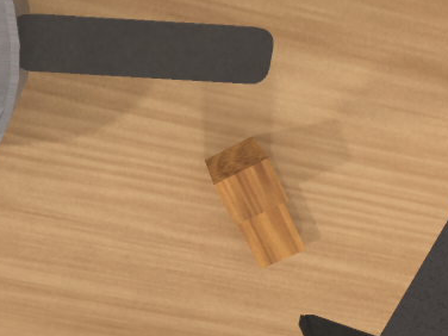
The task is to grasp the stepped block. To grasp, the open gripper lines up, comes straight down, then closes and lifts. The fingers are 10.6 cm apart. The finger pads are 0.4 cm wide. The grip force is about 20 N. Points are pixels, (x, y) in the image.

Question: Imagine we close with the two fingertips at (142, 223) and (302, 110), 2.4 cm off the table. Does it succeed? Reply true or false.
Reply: true
